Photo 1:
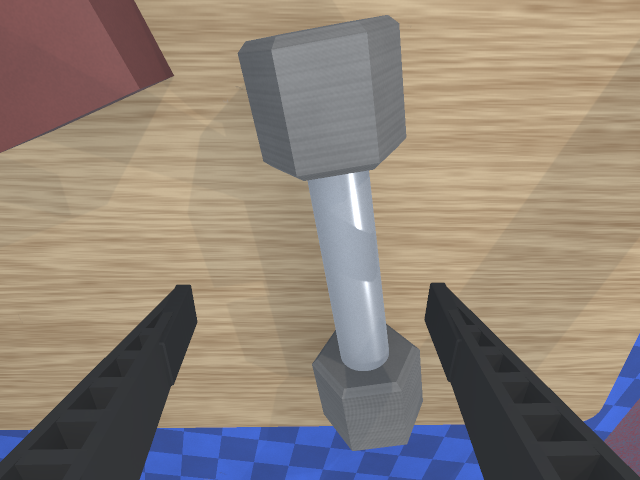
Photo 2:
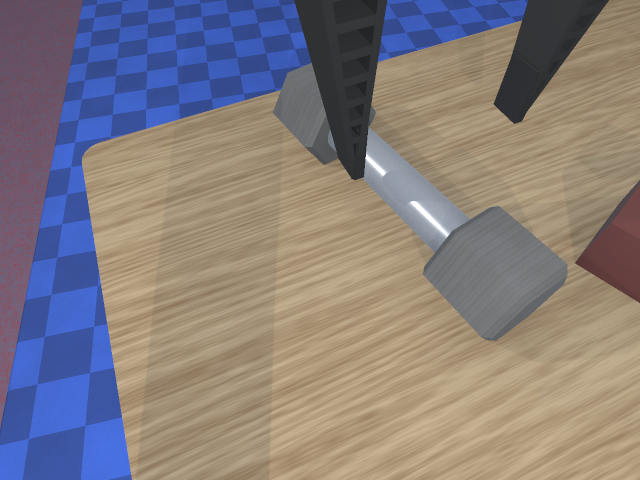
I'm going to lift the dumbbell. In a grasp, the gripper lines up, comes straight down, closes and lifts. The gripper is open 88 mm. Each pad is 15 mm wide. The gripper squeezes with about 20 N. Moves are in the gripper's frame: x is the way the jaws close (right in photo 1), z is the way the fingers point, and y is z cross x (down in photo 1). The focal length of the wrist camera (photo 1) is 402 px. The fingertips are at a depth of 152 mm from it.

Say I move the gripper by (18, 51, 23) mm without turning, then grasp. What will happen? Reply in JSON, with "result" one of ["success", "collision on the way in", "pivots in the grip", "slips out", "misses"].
{"result": "slips out"}

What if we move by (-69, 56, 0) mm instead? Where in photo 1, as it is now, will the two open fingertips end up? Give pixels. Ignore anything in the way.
(54, 407) and (255, 404)

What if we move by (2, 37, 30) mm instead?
(224, 326) and (404, 324)

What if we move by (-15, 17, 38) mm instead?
(188, 284) and (371, 283)

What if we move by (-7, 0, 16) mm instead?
(186, 279) and (399, 278)

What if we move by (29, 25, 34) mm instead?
(280, 302) and (461, 300)

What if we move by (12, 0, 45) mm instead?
(243, 245) and (426, 244)
